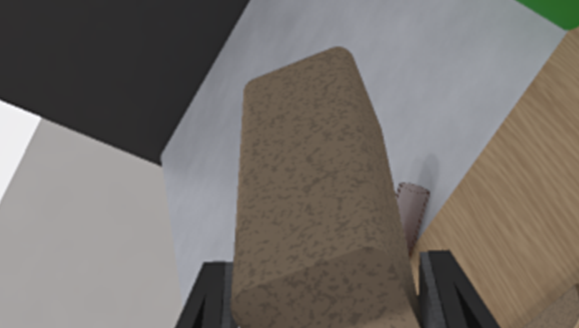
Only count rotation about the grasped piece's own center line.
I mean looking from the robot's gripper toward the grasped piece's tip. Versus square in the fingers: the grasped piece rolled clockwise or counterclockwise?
counterclockwise
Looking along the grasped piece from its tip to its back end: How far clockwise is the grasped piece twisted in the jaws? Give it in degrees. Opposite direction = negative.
20
